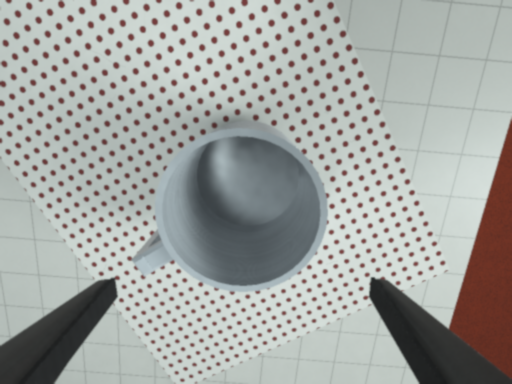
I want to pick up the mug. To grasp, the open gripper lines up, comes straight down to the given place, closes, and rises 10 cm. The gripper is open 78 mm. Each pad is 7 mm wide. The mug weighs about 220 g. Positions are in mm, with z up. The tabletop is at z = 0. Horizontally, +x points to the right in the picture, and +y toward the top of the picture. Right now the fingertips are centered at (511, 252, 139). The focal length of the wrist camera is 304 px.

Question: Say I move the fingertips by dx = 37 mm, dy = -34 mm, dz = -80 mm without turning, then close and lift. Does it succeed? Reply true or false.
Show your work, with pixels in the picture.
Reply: Open fingertips: (246, 260) and (379, 260)
Their height above the table: 59 mm
Way in: a finger hits the mug at (242, 285).
Answer: false

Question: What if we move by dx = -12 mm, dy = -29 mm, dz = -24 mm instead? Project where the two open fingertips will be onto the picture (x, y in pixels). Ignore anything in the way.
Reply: (124, 314) and (313, 314)

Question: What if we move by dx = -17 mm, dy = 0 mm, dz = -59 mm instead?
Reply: (136, 219) and (293, 219)
